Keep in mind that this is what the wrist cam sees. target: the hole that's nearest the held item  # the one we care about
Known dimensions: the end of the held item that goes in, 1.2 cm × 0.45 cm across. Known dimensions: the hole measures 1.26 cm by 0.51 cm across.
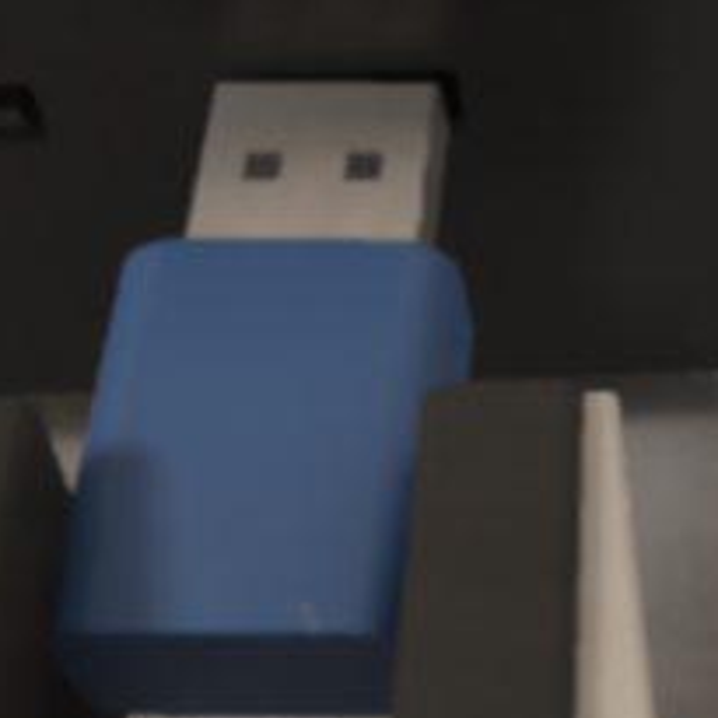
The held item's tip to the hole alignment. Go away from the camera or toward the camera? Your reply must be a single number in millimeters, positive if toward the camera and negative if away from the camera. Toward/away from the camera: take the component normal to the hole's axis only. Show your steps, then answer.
Leading end at (334, 105), hole at (347, 106)
Gap along the axis ≈ 0.6 mm
Pushed straight in, it lands at (335, 97)
Its miss has a component of 7.3 px toward the camera
Scale that way ≈ 12.54 px/mm
Offset = 7.3 / 12.54 = 0.6 mm
Answer: -0.6
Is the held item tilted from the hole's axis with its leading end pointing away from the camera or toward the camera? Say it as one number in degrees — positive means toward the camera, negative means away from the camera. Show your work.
Leading end at (334, 105)
30 mm back along its center line: (249, 625)
If it were straight, that would be at (270, 592)
The difference has a component of 38.2 px away from the camera
At about 11.45 px/mm, that's 38.2 / 11.45 = 3.3 mm
Its back end leans asin(3.3 / 30) = 6° that way, so its leading end points toward the camera
Answer: +6
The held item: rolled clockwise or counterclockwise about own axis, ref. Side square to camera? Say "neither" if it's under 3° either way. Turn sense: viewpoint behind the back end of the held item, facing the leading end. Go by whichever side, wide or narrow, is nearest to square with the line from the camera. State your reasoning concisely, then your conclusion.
Across its leading end, its midline runs from (224, 105) to (444, 106)
Square to the camera, that would run from (222, 88) to (443, 123)
So it's rolled about 15° counterclockwise
Answer: counterclockwise
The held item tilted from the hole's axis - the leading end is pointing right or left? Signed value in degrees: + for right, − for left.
+1
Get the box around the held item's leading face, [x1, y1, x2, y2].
[216, 79, 448, 131]
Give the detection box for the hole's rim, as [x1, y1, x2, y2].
[223, 69, 467, 141]
